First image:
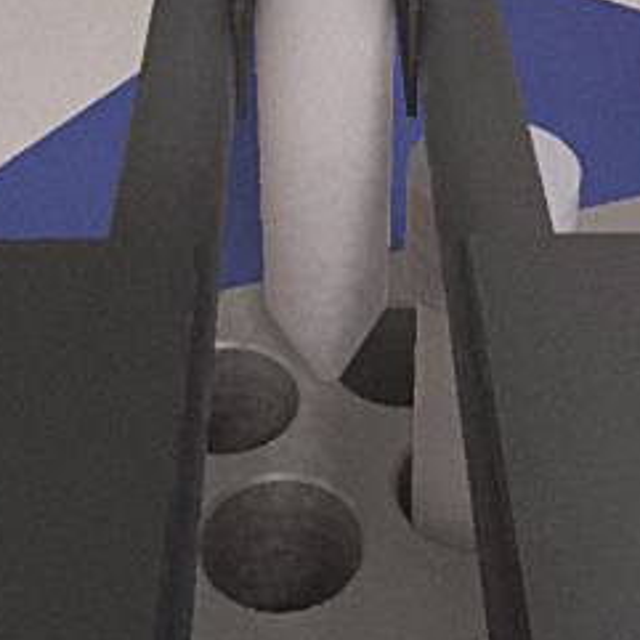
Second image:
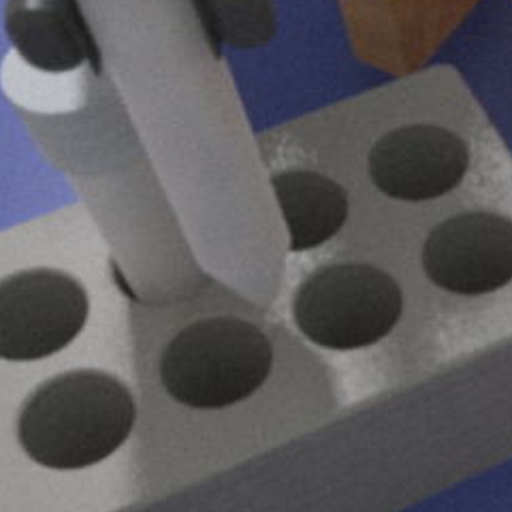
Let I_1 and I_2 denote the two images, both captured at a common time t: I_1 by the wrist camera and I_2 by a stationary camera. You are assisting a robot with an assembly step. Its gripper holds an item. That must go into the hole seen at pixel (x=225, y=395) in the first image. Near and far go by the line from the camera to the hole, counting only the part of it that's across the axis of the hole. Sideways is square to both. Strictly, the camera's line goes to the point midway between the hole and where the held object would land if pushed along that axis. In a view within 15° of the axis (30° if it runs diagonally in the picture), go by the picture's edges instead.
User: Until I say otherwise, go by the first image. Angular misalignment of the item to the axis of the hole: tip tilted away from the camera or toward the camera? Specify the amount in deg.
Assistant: Away, 4°

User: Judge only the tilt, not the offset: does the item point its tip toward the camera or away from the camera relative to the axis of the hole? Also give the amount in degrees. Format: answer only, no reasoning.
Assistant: Away, 4°

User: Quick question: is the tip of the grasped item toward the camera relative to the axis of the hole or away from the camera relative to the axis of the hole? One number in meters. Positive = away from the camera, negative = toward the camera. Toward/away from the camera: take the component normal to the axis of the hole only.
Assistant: -0.0008

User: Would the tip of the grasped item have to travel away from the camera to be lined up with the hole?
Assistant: Yes
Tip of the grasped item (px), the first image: (327, 370)
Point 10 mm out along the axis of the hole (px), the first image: (222, 337)
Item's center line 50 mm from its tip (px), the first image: (325, 61)
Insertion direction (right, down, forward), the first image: [0.00, 0.88, 0.48]
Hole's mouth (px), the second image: (347, 303)
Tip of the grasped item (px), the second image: (265, 299)
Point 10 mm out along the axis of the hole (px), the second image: (335, 270)
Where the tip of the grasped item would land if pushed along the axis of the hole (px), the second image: (271, 313)
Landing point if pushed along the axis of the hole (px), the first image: (327, 395)
